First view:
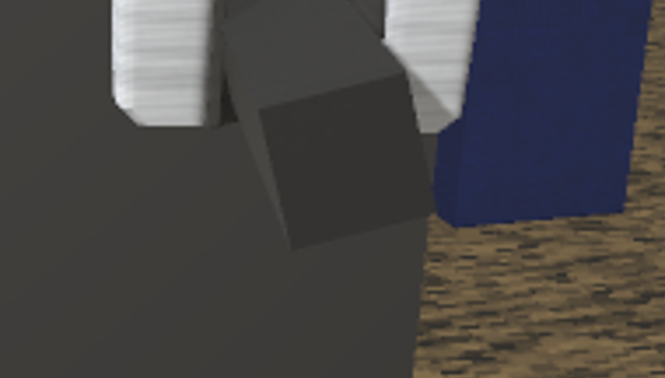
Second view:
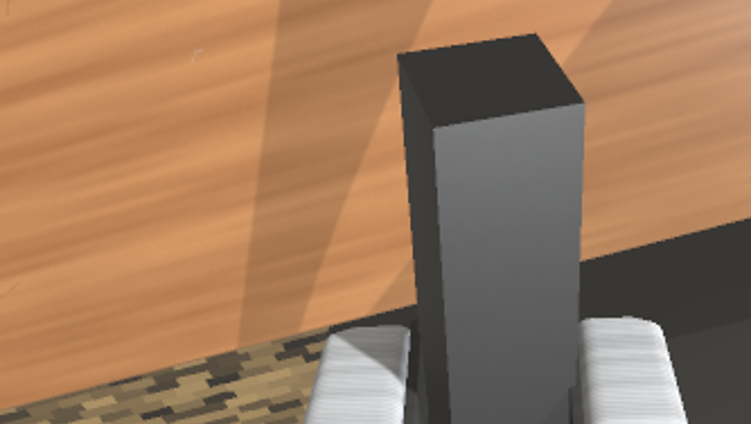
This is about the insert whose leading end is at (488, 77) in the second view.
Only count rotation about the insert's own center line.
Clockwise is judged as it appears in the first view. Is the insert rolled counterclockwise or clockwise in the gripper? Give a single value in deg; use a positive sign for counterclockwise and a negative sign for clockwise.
17
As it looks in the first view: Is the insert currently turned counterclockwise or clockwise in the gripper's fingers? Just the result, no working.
counterclockwise
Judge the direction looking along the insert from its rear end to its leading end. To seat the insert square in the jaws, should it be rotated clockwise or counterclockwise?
counterclockwise
